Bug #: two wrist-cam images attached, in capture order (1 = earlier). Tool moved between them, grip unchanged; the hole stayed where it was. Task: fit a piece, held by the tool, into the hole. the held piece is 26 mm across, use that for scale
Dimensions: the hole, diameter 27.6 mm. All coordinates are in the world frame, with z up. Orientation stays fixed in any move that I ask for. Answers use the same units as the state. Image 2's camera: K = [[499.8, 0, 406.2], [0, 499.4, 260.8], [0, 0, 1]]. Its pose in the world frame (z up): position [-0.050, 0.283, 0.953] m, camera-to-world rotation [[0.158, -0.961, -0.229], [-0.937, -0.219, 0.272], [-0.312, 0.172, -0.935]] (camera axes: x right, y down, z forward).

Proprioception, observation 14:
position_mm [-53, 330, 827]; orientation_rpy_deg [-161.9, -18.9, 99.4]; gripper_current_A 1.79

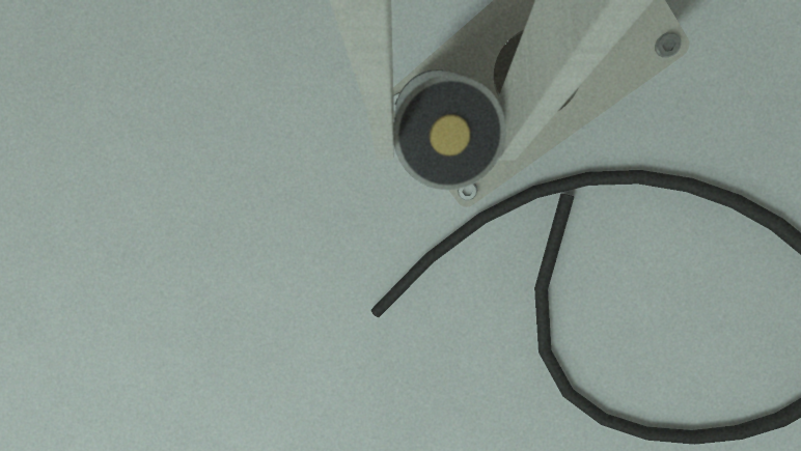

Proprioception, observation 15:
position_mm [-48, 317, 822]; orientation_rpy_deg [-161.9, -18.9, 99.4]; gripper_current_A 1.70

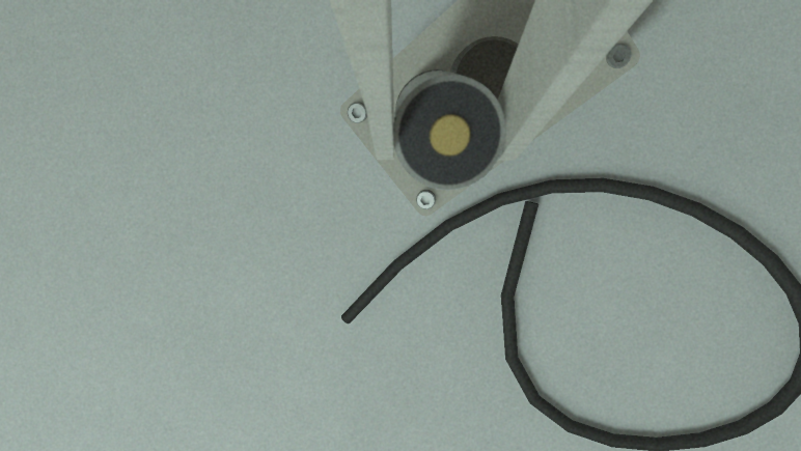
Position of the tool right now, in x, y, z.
[-48, 317, 822]
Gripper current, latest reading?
1.70 A
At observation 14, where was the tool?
[-53, 330, 827]
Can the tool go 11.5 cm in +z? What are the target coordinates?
[-48, 317, 937]
